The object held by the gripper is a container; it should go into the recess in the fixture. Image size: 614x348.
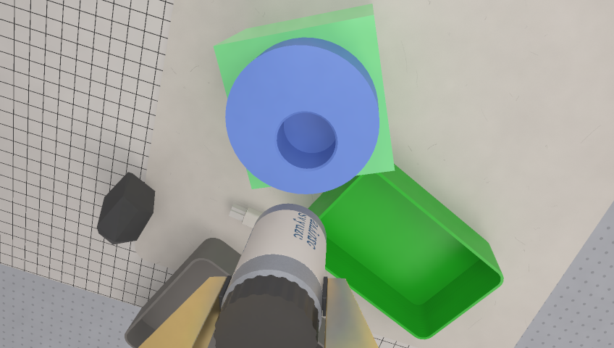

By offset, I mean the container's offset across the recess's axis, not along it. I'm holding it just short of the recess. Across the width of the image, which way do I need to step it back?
To the left.
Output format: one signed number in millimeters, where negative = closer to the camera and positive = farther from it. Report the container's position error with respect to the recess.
17.2
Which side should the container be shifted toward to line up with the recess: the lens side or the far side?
the lens side
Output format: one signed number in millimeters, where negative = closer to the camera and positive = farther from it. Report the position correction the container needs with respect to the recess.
-17.2
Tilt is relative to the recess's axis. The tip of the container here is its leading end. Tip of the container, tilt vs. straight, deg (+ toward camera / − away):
-7°
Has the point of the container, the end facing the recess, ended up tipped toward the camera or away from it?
Away from it
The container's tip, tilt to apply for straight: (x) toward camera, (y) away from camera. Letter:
x
